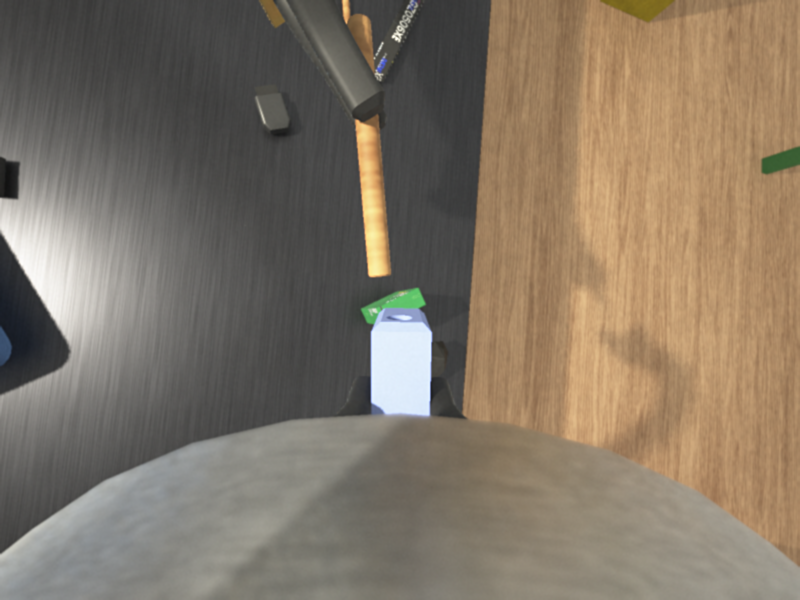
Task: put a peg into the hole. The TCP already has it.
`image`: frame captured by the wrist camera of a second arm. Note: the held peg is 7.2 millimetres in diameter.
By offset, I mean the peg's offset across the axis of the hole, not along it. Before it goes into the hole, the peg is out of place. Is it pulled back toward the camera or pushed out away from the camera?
Pushed out
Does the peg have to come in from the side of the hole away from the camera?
Yes
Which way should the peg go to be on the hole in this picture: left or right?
right
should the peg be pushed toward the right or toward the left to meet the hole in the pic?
toward the right
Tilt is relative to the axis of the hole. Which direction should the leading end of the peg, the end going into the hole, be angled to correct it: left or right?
left
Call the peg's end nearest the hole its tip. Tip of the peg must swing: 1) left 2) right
1
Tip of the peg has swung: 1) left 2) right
2
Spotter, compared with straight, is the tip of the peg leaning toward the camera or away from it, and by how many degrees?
Toward the camera, 3°
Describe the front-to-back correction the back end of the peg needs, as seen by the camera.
Leaning toward the camera
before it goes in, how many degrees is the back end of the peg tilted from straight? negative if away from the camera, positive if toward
-3°
